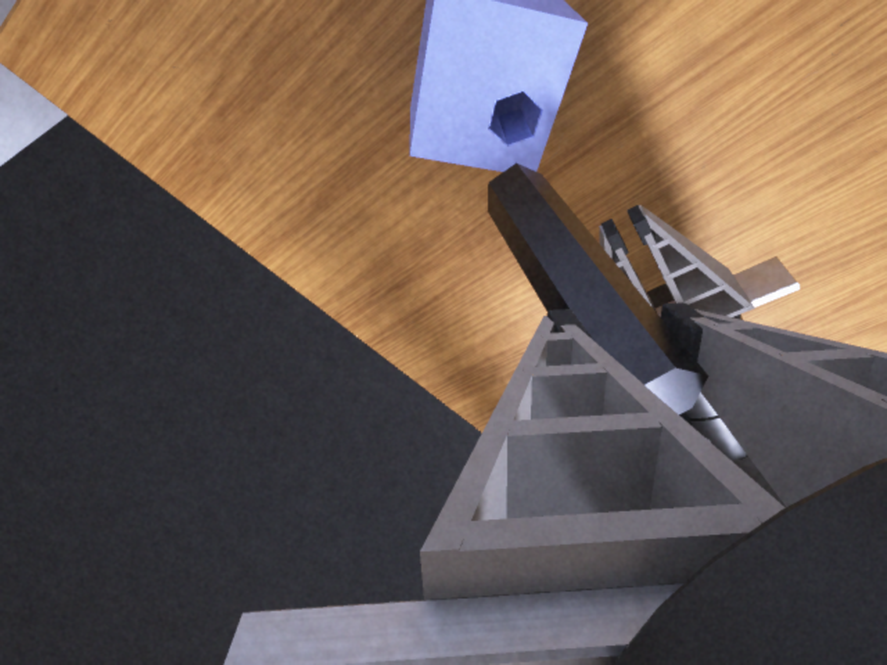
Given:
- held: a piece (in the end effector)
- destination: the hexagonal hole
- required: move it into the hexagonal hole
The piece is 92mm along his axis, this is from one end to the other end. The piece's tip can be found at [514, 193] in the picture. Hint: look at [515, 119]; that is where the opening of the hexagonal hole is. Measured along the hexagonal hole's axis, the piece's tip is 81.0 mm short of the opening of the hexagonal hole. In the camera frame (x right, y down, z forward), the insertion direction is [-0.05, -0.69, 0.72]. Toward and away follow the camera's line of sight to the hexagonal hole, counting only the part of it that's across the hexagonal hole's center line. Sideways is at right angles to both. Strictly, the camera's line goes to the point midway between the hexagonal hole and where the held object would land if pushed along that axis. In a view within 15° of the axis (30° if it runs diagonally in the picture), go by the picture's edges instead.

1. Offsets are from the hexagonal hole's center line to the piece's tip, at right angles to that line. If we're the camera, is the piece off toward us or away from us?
toward us
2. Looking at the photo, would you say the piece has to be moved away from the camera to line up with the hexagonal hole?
Yes
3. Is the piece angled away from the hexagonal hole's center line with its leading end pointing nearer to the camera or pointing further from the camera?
Nearer
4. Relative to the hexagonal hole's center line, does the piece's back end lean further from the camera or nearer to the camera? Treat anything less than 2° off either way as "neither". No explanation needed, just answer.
Further
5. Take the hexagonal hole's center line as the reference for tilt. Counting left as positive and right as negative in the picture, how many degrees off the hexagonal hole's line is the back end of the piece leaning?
-10°
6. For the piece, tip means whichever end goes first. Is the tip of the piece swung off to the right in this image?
No.
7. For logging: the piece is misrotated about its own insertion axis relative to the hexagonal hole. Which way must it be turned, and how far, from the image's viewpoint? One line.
clockwise 14 degrees
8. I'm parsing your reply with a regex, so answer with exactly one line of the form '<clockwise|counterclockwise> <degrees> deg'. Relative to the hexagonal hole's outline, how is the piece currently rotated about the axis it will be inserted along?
counterclockwise 14 deg
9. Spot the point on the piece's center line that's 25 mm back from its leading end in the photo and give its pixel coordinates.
[541, 232]
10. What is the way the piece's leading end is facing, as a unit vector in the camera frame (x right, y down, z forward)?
[-0.24, -0.67, 0.70]
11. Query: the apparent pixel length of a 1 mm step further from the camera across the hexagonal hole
2.1
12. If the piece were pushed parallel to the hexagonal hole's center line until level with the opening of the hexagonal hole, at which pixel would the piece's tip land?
[487, 106]
